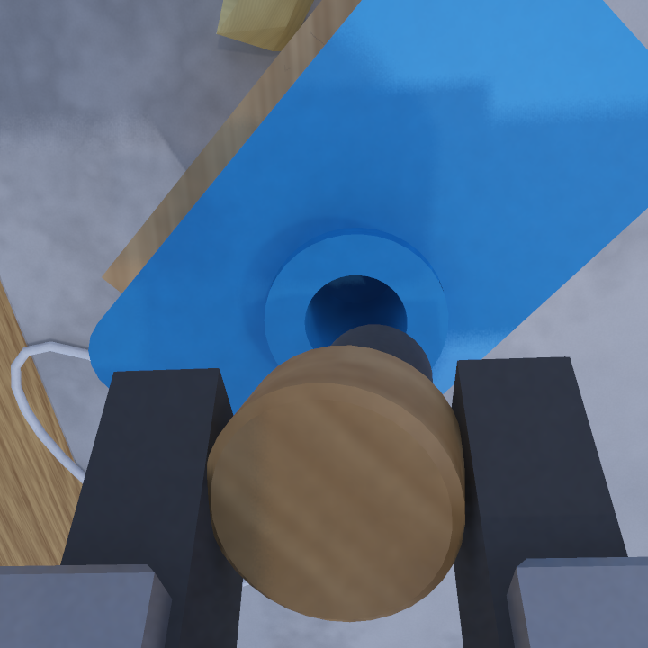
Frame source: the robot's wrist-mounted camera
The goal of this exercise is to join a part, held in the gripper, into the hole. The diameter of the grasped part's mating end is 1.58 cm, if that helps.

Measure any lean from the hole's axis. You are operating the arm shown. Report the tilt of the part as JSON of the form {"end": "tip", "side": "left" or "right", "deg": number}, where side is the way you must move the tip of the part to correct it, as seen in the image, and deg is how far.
{"end": "tip", "side": "left", "deg": 8}

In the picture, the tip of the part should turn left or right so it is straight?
left

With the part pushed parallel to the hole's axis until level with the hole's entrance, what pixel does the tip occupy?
[372, 315]

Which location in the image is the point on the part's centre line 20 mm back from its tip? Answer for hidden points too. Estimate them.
[352, 445]

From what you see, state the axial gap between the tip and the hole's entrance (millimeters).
22.2

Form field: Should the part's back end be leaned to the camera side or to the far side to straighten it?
The back end should be leaned 7° to the far side.

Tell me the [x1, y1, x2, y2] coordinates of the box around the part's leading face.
[321, 324, 432, 429]

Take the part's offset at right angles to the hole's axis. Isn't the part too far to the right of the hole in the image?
Yes

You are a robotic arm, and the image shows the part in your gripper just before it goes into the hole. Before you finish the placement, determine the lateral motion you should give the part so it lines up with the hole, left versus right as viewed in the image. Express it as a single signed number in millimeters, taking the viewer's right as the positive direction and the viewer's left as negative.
-2.6 mm

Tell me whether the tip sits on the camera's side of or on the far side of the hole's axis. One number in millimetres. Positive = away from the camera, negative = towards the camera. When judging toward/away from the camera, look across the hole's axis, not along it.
-1.4

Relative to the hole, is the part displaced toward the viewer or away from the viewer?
Toward the viewer

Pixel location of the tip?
[376, 378]

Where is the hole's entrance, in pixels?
[355, 324]

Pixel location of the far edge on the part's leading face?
[376, 429]

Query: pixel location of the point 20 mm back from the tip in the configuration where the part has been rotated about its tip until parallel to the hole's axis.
[381, 466]
